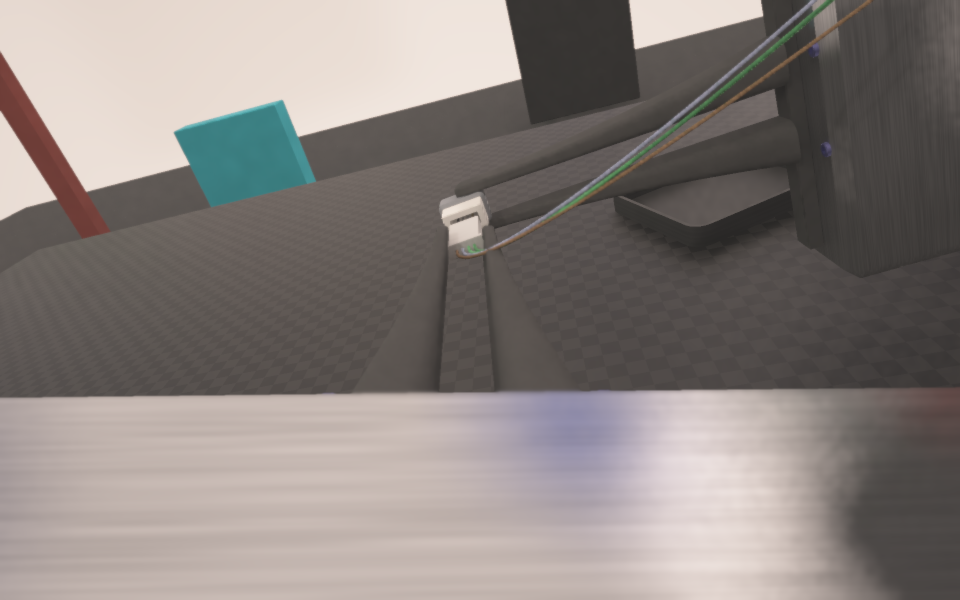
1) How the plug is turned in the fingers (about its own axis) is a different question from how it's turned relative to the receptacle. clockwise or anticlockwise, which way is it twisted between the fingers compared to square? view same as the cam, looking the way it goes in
anticlockwise
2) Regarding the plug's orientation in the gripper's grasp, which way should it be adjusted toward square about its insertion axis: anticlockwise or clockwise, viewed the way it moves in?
Clockwise
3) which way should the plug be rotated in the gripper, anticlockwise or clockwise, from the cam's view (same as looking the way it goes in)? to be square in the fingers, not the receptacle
clockwise
